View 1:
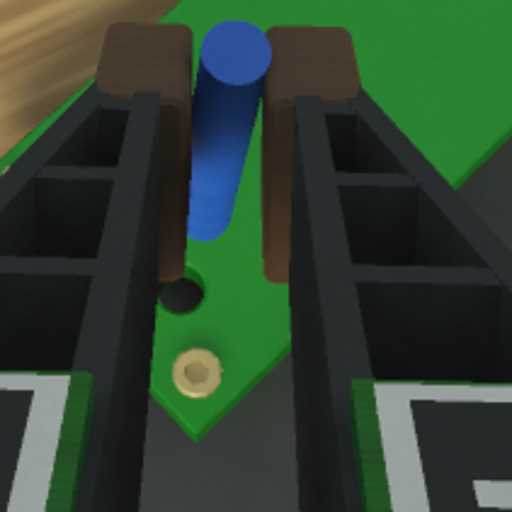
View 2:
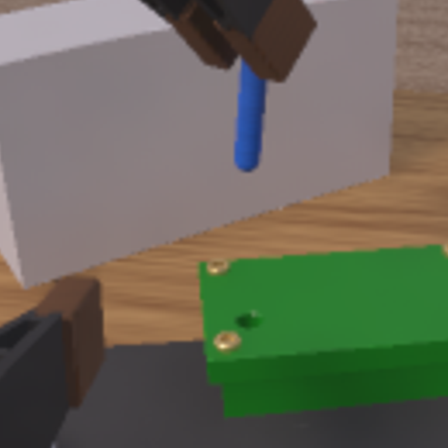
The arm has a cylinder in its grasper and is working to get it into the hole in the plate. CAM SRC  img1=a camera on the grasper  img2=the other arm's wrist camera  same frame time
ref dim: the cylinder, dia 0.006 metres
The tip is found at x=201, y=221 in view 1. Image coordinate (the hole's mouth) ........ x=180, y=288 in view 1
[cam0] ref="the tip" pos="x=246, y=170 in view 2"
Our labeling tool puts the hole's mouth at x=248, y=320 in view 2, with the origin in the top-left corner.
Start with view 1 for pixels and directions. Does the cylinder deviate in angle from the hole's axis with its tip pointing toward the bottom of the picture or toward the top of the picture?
Down
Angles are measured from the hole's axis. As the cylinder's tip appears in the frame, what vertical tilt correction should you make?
Tip tilted up
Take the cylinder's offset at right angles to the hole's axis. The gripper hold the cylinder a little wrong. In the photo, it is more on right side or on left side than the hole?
Right side
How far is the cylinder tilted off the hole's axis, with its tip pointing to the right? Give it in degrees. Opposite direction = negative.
-4.3
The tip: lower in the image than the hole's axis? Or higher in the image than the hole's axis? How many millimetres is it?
3.1 mm lower
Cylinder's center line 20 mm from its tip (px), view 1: x=215, y=154
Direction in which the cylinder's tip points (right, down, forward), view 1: [-0.06, 0.44, 0.90]
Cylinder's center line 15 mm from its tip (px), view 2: x=251, y=109
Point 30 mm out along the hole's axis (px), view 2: x=245, y=217
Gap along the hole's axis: 44.4 mm
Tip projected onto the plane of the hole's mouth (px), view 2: x=251, y=329
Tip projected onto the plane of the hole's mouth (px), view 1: x=204, y=310
